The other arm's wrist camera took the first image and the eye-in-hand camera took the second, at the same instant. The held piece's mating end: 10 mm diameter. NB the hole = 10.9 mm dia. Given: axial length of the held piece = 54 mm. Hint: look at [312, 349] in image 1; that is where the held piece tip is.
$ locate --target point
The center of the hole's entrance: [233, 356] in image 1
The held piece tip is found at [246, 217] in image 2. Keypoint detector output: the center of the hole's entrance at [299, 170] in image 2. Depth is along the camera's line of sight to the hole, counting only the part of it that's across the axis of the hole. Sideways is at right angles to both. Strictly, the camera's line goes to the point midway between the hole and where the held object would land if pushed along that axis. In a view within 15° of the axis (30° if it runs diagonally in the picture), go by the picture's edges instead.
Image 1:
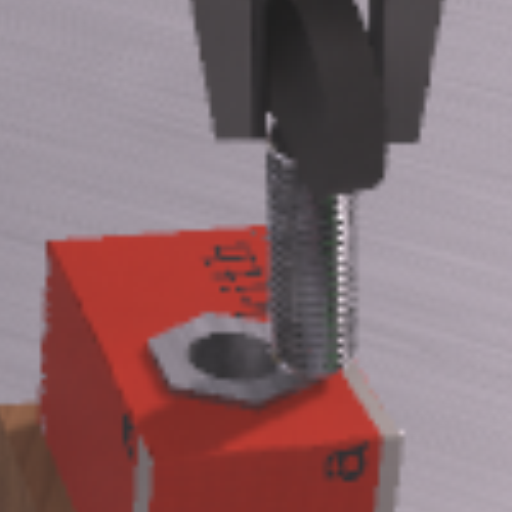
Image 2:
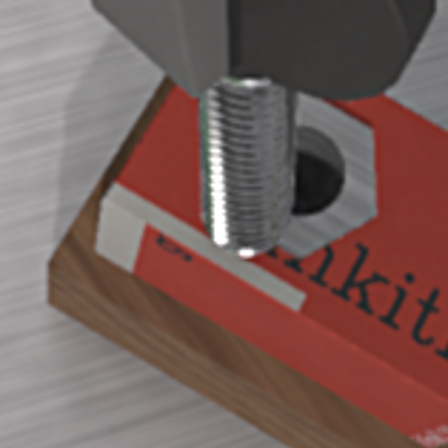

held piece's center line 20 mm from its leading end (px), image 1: [312, 221]
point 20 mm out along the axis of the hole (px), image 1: [247, 199]
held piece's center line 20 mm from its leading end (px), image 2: [248, 117]
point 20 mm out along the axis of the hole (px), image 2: [334, 114]
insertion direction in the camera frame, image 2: [-0.13, 0.29, 0.95]
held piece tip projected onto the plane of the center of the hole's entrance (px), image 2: [244, 221]
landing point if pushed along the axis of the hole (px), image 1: [311, 361]
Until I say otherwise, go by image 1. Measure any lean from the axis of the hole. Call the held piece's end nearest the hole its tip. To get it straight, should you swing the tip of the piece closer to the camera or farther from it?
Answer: closer
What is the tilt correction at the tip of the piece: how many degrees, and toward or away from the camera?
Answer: 16.4° toward the camera
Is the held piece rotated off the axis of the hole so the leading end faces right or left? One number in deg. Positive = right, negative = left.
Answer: 4.4
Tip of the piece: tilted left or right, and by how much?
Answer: Right by 4.4°
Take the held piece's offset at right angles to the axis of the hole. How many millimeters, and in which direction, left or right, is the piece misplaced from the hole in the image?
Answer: 8.8 mm, right
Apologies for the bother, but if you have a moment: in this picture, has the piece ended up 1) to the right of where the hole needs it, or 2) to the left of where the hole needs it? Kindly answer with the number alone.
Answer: 1
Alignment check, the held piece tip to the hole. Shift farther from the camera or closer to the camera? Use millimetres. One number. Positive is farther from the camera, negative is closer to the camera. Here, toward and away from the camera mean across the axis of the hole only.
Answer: -0.6
